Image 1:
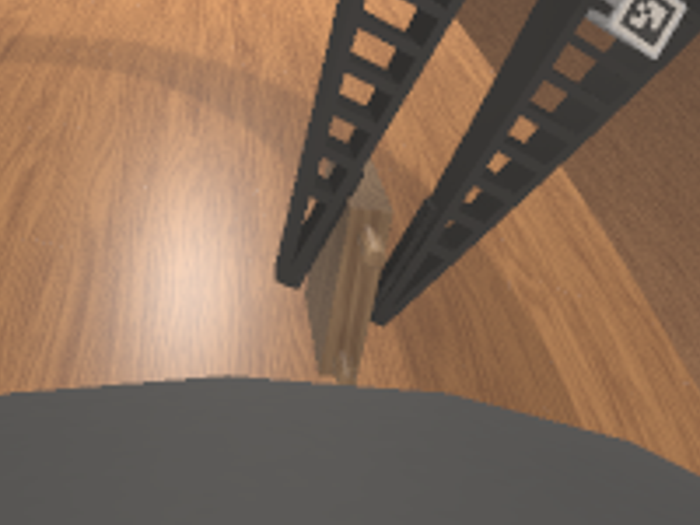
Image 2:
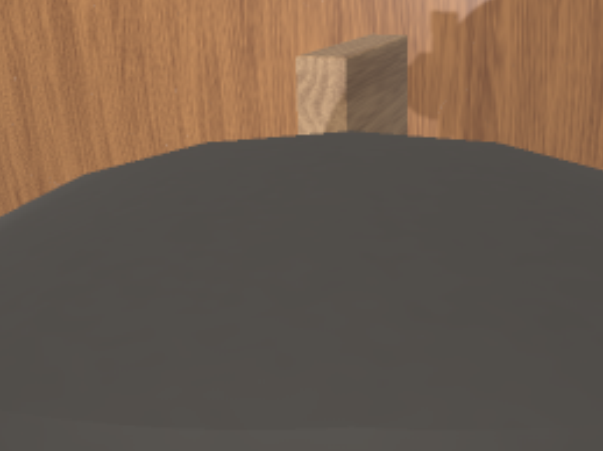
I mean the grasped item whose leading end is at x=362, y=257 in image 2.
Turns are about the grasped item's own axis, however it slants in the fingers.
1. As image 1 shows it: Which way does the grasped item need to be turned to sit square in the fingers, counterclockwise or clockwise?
clockwise
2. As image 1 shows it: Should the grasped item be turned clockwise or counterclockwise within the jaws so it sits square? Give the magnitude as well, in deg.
clockwise, 19°
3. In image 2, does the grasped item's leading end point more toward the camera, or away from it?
away
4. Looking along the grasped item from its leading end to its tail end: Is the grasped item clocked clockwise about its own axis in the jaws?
no
